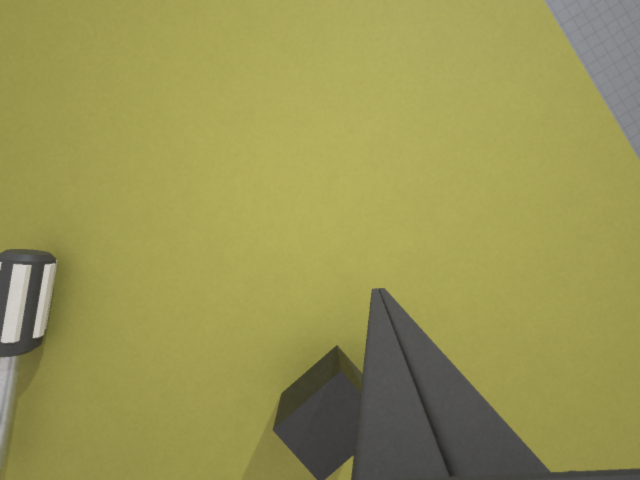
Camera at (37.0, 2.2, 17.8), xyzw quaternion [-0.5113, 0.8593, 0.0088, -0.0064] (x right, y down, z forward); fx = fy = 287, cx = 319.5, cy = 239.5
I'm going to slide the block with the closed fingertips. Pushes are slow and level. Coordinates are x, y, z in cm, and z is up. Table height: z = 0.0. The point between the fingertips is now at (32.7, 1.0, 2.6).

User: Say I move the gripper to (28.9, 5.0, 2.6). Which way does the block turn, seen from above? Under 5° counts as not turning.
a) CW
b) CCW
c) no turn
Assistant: c
